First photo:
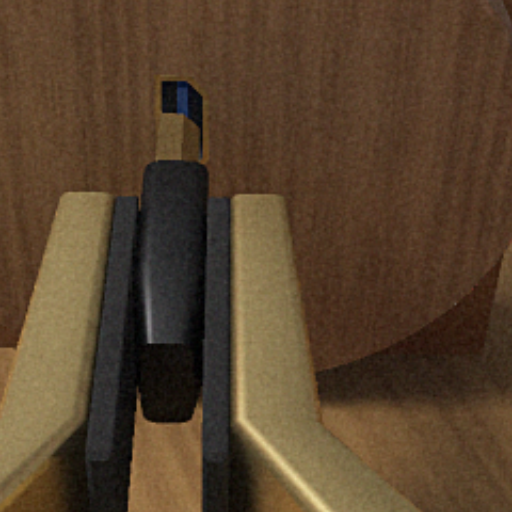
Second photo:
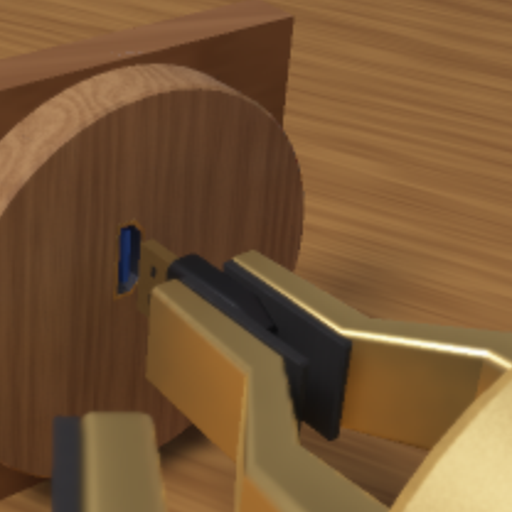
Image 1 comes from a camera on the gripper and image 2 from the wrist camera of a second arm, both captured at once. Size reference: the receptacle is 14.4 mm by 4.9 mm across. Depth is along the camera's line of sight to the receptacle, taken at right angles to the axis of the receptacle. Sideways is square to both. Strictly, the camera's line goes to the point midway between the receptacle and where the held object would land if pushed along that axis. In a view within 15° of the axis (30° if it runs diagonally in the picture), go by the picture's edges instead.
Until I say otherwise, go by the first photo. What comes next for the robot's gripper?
It's lined up and straight, so guide it straight in.
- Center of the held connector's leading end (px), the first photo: (180, 158)
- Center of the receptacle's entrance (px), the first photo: (182, 127)
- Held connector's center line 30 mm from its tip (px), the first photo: (167, 374)
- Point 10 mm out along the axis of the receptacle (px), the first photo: (178, 184)
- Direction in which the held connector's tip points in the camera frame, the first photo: [0.00, -0.55, 0.84]
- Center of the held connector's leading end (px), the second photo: (147, 272)
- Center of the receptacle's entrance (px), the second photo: (129, 258)
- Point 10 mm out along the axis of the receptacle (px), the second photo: (162, 283)
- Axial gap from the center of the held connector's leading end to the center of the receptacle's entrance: 5.5 mm
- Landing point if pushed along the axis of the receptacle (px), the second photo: (129, 258)
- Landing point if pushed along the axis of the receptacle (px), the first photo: (182, 127)
